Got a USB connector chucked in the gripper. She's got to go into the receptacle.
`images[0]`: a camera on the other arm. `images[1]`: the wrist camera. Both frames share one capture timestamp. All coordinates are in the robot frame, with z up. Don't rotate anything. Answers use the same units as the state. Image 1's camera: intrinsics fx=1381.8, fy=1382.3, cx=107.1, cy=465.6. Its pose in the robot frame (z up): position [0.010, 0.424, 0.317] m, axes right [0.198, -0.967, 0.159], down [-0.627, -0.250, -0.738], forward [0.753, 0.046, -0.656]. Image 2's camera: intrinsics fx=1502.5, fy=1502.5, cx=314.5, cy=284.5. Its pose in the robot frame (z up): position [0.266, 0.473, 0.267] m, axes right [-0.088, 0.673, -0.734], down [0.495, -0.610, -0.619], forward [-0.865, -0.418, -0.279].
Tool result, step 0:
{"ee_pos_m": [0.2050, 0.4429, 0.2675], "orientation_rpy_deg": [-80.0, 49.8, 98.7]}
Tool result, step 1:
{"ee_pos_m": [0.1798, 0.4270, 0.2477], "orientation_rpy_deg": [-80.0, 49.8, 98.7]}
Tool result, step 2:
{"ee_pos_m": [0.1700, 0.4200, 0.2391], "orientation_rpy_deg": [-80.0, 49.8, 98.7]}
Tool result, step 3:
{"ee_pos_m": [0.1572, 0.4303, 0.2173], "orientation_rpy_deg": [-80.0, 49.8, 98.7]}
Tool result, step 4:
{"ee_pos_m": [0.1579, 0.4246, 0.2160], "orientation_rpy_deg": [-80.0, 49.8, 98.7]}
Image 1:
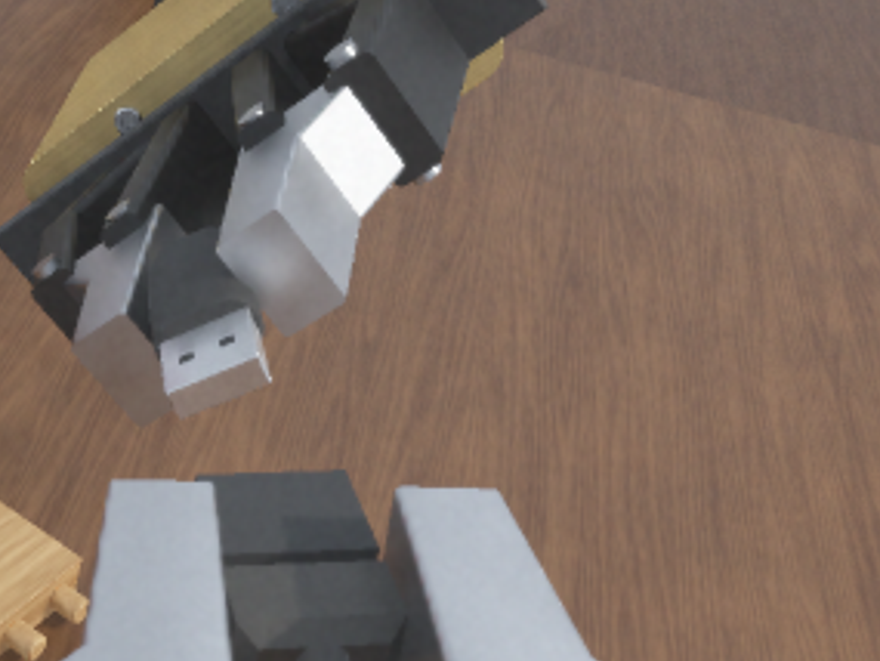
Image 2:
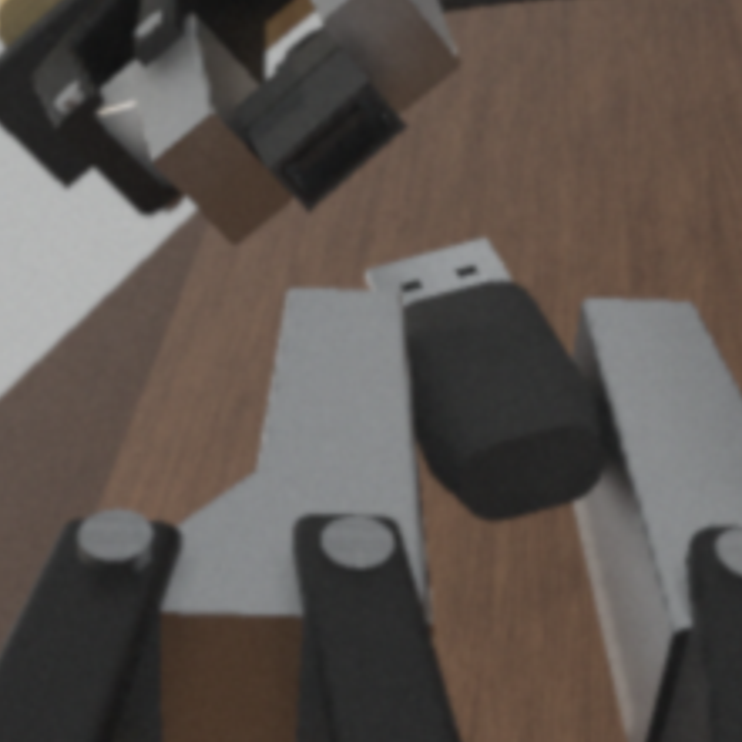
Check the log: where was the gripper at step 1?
[0.1798, 0.4270, 0.2477]
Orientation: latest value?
[-80.0, 49.8, 98.7]
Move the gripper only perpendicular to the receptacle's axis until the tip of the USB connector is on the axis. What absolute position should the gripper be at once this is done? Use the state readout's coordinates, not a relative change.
[0.1583, 0.4253, 0.2194]
